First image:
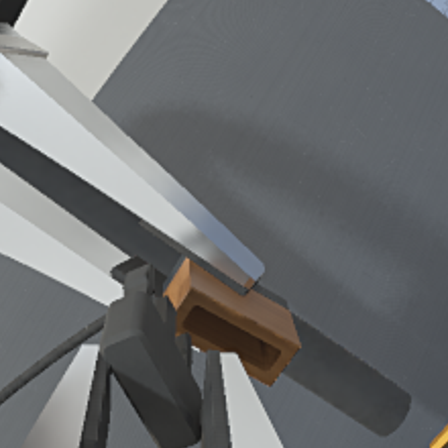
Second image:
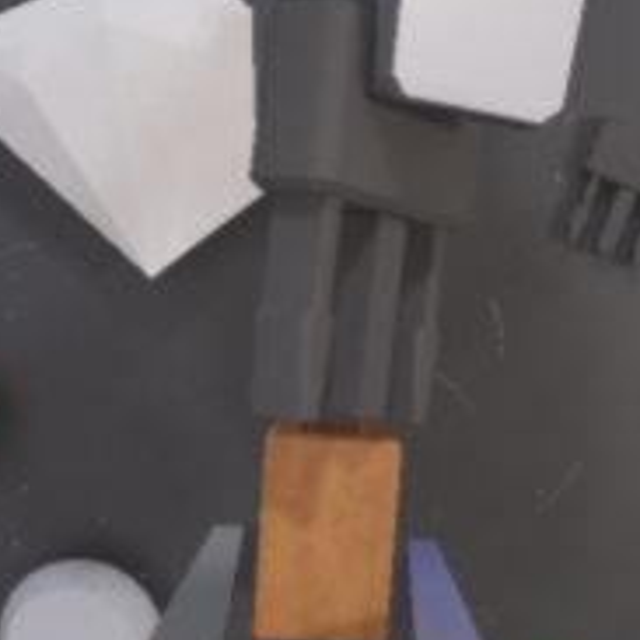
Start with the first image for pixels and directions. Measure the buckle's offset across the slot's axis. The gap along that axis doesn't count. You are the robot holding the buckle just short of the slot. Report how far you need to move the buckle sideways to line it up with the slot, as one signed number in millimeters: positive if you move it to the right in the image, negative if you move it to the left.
+16.1 mm

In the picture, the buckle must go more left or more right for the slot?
More right

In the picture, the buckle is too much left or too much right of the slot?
Too much left

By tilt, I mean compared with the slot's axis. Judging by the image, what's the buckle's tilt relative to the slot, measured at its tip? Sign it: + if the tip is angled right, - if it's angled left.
2°

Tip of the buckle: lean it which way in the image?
Left

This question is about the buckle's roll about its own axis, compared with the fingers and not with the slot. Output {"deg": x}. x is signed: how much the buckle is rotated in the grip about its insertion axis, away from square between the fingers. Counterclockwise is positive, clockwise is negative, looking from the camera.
{"deg": 29}

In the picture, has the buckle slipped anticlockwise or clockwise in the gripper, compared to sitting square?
anticlockwise

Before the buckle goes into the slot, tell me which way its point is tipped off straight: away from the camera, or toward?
Toward

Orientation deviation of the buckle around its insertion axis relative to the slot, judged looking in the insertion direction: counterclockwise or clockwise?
clockwise

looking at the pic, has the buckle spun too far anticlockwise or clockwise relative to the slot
clockwise

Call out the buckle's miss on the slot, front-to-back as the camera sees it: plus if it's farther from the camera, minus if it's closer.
-10.3 mm

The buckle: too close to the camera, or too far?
Too close

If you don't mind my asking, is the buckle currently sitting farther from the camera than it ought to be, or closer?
closer
